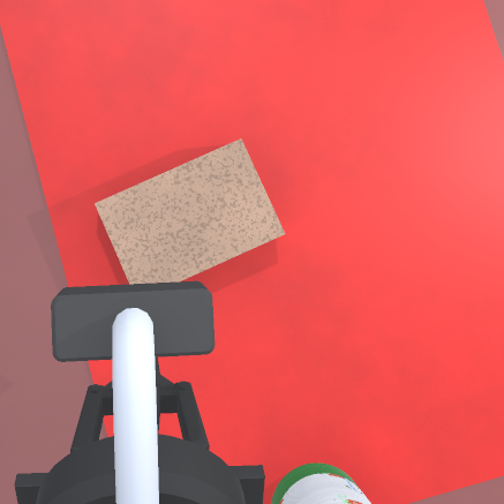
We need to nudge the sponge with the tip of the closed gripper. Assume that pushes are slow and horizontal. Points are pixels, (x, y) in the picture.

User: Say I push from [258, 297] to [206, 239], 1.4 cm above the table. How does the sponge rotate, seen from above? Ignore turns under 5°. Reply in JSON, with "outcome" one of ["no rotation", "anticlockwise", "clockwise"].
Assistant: {"outcome": "no rotation"}
